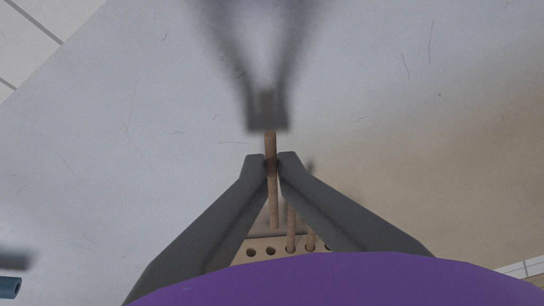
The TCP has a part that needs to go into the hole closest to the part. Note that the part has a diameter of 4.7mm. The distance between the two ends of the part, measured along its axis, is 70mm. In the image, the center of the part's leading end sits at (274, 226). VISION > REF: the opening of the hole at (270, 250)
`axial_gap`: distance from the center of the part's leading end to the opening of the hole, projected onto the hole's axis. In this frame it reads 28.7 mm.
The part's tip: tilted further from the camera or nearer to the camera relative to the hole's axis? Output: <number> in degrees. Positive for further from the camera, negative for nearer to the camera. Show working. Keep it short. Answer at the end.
Tip at (274, 226)
50 mm back along its center line: (271, 167)
If it were straight, that would be at (272, 163)
The difference has a component of 3.7 px nearer to the camera
At about 1.72 px/mm, that's 3.7 / 1.72 = 2.2 mm
Its tail end leans asin(2.2 / 50) = 3° that way, so its tip points further from the camera
Final answer: 3
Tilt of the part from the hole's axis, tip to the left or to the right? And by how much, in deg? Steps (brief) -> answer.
Tip at (274, 226)
50 mm back along its center line: (271, 167)
If it were straight, that would be at (272, 163)
The difference has a component of 1.4 px to the left
At about 2.34 px/mm, that's 1.4 / 2.34 = 0.6 mm
Its tail end leans asin(0.6 / 50) = 1° that way, so its tip points to the right
Final answer: 1° right
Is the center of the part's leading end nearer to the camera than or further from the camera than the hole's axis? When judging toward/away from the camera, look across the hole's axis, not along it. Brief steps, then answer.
Tip at (274, 226), hole at (270, 250)
Gap along the axis ≈ 28.7 mm
Pushed straight in, it lands at (275, 252)
Its miss has a component of 2.6 px nearer to the camera
Scale that way ≈ 1.53 px/mm
Offset = 2.6 / 1.53 = 1.7 mm
Final answer: Nearer
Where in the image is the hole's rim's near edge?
(271, 255)
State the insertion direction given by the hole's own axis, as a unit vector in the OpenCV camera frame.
[0.02, 0.71, 0.71]
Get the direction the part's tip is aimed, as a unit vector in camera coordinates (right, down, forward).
[0.03, 0.67, 0.74]
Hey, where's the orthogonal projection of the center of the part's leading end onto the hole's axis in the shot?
(269, 224)
